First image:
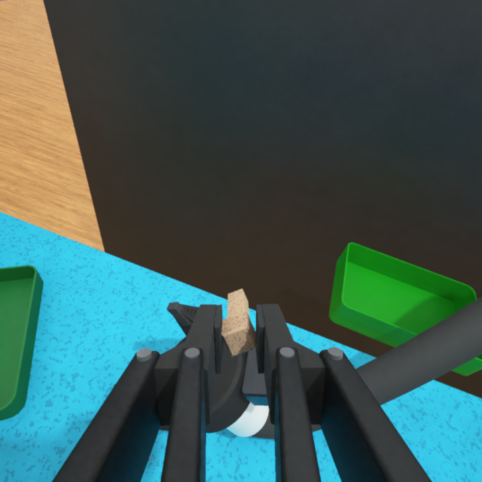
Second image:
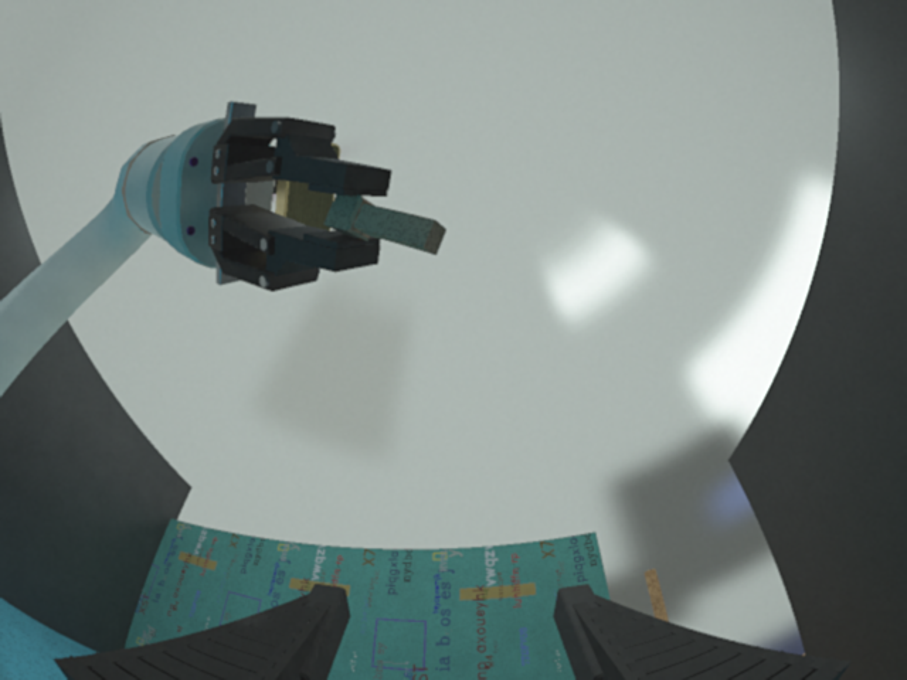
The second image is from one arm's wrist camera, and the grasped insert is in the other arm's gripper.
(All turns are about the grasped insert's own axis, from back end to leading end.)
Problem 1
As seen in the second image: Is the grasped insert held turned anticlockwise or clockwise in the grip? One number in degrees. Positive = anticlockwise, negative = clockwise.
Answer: -22
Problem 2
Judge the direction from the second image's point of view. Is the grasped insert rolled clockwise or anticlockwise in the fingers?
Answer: Clockwise
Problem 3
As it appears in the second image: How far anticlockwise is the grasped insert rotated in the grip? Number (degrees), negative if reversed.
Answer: -22
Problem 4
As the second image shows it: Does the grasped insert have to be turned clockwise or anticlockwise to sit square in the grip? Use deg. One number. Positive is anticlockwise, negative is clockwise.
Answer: 22
